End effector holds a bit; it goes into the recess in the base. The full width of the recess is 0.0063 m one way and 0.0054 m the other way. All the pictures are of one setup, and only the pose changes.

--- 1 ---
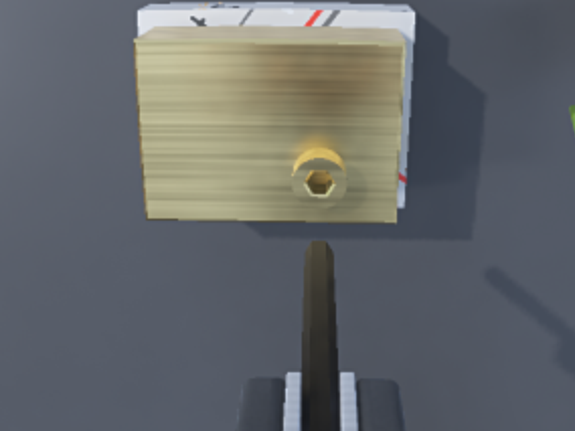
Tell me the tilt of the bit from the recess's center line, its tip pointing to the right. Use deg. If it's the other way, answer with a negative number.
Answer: -1
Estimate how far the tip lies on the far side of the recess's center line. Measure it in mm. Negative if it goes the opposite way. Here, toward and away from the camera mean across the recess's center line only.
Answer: 4.7
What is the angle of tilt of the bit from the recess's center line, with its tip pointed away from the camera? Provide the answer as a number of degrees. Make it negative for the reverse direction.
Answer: -2
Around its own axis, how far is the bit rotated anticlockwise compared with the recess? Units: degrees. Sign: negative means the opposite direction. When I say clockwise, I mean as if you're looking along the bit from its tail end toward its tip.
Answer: 2
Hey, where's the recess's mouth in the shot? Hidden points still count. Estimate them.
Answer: [319, 183]
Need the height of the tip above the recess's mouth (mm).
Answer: 24.9 mm

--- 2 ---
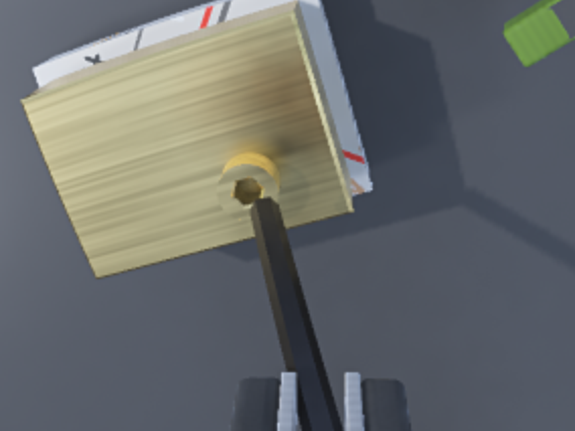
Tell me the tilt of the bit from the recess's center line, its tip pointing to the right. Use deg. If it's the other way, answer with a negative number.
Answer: -17
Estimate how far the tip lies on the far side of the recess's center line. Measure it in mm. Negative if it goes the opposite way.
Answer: -2.3
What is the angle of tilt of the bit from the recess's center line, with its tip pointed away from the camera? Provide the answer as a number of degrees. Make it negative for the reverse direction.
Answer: -13
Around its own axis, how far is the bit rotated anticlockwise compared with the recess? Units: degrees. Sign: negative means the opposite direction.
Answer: -9
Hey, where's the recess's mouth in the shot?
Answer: [247, 193]
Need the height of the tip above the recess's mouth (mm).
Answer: 9.9 mm
